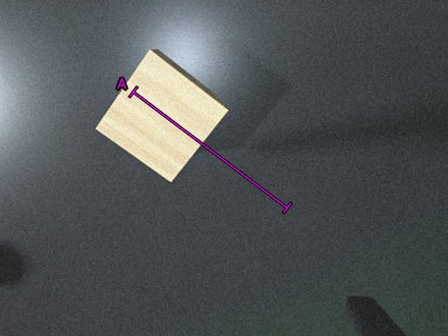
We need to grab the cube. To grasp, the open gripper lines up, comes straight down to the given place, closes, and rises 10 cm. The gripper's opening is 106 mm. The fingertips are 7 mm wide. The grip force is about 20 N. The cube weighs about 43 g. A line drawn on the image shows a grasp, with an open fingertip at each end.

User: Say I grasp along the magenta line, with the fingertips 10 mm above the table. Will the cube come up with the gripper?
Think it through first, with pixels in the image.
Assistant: Open fingertips: (133, 92) and (287, 207)
Way in: a finger hits the cube at (113, 102).
Answer: No.
